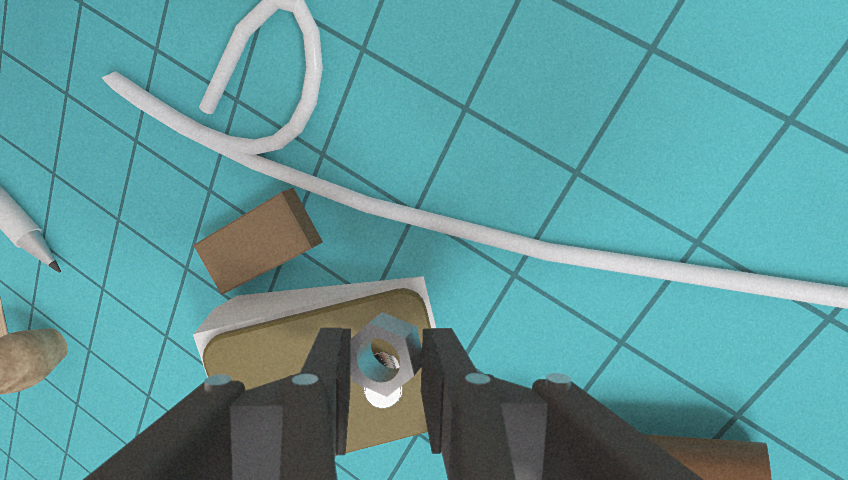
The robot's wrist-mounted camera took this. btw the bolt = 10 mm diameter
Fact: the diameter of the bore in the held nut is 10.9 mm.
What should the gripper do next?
Tilt the held nut's rear end 23° right, pivoting on its leading end. Shift the held nut 2.8 mm left and 14.9 mm away from the camera. Then slide it straight on.
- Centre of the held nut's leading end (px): x=391, y=347
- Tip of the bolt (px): x=383, y=391
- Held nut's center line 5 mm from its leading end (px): x=383, y=354
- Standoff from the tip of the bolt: 7.1 mm
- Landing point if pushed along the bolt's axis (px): x=390, y=337
